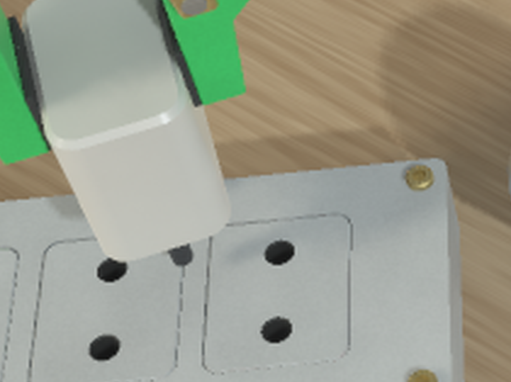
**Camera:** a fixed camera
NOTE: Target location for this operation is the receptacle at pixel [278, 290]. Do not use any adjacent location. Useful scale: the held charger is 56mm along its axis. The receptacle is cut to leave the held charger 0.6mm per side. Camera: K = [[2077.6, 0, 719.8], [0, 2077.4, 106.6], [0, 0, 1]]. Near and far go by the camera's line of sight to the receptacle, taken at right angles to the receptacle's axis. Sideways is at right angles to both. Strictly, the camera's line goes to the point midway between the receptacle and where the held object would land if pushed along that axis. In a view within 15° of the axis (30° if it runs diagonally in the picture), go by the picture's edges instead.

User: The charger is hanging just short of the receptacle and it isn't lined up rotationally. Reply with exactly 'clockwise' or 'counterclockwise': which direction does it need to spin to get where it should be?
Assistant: clockwise
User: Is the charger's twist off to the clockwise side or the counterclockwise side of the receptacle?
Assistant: counterclockwise
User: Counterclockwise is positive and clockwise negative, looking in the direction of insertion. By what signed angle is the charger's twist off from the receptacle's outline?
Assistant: +14°
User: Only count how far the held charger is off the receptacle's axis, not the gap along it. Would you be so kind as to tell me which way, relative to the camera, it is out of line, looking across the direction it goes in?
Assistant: Away from the camera
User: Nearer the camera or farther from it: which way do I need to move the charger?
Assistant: Nearer the camera.
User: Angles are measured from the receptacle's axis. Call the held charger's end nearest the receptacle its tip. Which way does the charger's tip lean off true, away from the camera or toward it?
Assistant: Away
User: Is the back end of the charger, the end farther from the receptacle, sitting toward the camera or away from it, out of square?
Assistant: Toward the camera
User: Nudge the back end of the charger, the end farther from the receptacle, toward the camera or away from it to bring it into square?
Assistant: Away from it
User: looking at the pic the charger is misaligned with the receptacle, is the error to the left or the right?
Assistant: to the left
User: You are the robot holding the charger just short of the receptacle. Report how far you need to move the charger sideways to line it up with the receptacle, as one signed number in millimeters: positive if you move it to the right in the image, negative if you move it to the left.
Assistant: +14 mm
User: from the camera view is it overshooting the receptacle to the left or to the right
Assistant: to the left
